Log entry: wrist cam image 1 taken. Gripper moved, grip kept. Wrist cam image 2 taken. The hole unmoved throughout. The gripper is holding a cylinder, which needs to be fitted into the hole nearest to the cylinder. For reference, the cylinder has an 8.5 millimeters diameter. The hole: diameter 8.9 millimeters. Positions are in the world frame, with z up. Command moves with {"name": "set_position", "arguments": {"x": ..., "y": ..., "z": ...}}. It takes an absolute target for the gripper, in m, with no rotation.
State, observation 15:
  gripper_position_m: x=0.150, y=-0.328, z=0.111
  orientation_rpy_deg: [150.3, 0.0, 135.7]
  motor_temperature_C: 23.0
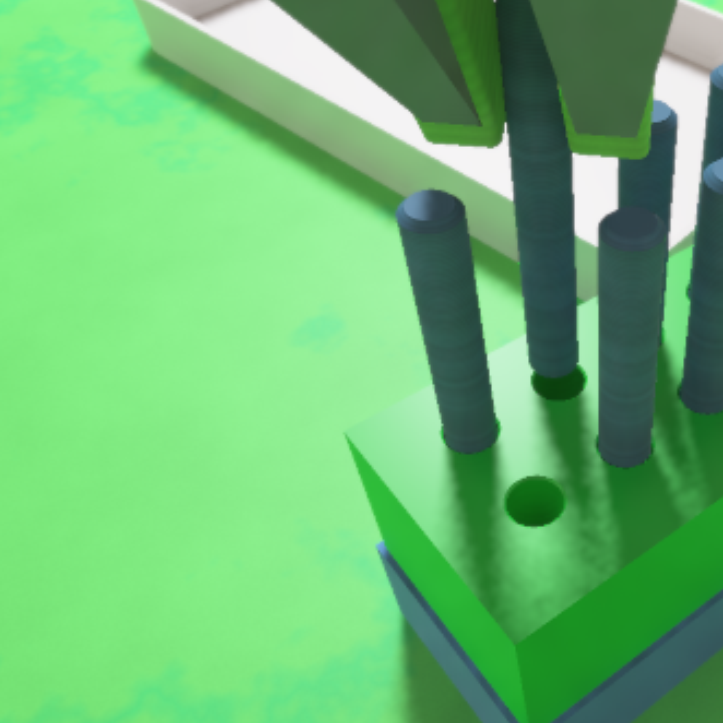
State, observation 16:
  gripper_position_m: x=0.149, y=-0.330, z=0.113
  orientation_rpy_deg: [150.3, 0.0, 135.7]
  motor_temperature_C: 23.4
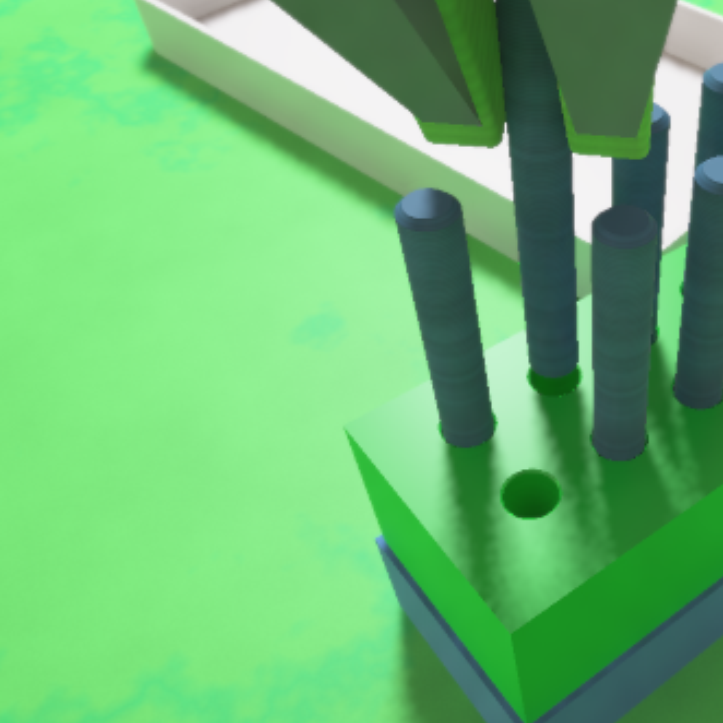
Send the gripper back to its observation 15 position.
{"name": "set_position", "arguments": {"x": 0.150, "y": -0.328, "z": 0.111}}

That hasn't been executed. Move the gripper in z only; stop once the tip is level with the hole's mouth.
{"name": "set_position", "arguments": {"x": 0.149, "y": -0.330, "z": 0.110}}

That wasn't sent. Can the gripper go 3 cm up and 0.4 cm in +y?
{"name": "set_position", "arguments": {"x": 0.149, "y": -0.326, "z": 0.143}}
